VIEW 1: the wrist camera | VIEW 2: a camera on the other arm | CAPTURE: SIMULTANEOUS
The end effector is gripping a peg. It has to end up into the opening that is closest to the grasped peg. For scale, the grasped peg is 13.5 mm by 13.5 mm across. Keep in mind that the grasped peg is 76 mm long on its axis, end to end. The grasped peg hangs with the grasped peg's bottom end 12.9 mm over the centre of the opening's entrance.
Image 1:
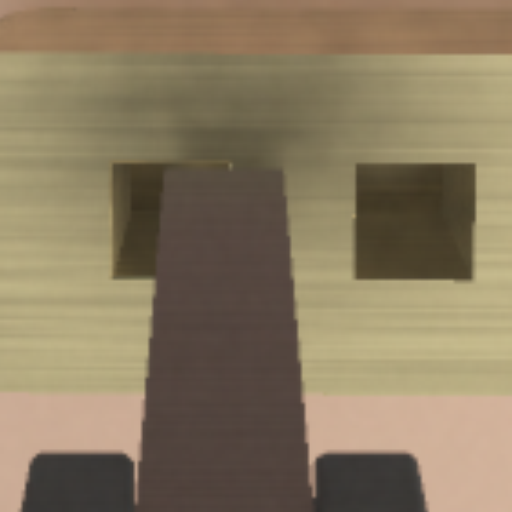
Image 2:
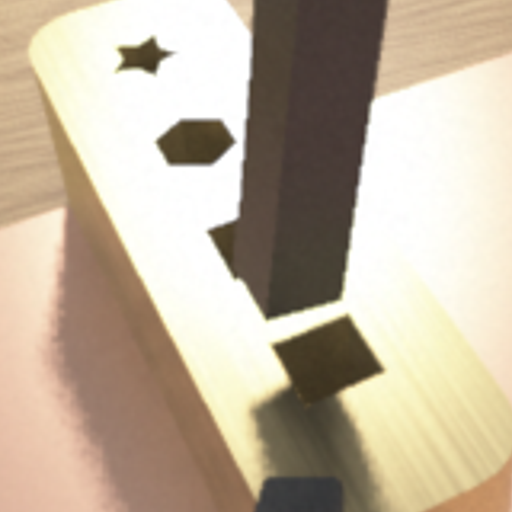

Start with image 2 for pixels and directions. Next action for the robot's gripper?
Swing the peg's tail end 9° left and 4° towards the camera, pivoting on its leading end. Move the peg 5.4 mm right and 5.3 mm towards the camera. Then slide it straight in.
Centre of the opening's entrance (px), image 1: [169, 221]
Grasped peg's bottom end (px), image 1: [224, 223]
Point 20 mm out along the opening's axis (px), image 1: [161, 267]
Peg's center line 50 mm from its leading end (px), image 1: [224, 467]
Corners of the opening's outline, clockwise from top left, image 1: [111, 164], [228, 164], [227, 277], [112, 277]
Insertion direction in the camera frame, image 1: [0.01, -0.15, 0.99]
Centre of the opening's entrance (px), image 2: [327, 357]
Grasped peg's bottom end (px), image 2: [287, 285]
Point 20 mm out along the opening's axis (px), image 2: [321, 277]
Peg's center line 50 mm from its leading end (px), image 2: [317, 24]
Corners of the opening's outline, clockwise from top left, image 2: [270, 343], [347, 312], [385, 370], [305, 405]
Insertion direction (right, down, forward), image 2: [-0.03, 0.73, 0.69]
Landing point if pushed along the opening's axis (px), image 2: [292, 336]
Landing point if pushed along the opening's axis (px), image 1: [225, 196]
